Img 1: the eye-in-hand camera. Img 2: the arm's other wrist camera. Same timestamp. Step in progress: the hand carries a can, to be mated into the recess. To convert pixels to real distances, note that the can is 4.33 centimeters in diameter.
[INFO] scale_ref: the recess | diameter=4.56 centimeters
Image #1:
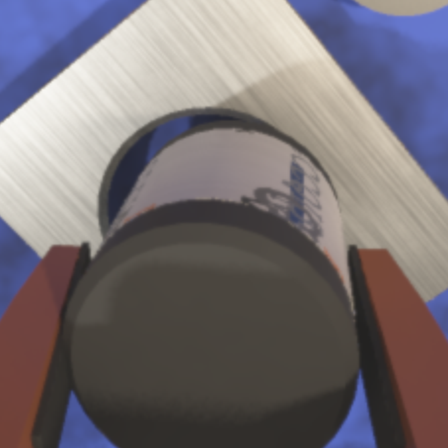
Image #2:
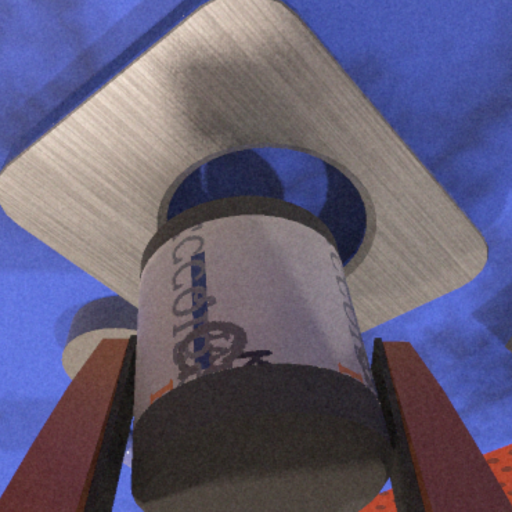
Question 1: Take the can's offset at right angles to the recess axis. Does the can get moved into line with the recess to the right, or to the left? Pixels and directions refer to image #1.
left

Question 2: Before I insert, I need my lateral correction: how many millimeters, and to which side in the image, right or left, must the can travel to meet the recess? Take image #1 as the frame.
6 mm, left

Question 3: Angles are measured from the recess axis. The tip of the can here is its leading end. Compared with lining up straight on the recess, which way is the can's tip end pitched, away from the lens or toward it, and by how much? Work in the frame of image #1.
Away from the lens, 2°

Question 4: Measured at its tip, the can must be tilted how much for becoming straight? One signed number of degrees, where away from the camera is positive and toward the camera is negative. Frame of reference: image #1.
-2°

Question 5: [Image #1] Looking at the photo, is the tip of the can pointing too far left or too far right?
It's pointing too far right.

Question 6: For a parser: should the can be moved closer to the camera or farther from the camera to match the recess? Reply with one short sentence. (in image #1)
It should be moved farther from the camera.

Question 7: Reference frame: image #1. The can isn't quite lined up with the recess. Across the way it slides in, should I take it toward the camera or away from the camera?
away

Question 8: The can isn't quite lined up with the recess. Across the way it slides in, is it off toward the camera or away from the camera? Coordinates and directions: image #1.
toward
